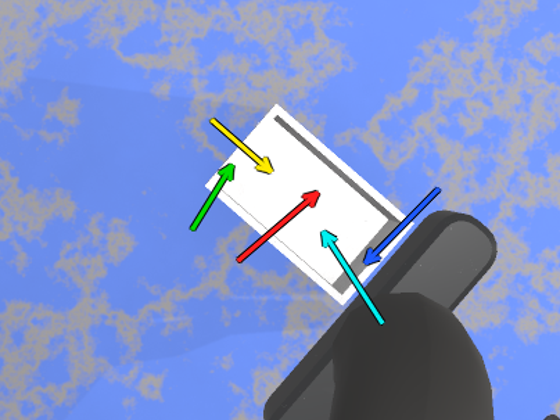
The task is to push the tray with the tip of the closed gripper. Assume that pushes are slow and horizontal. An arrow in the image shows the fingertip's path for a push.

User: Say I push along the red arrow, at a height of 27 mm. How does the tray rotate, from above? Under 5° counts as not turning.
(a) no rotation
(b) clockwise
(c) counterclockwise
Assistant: a
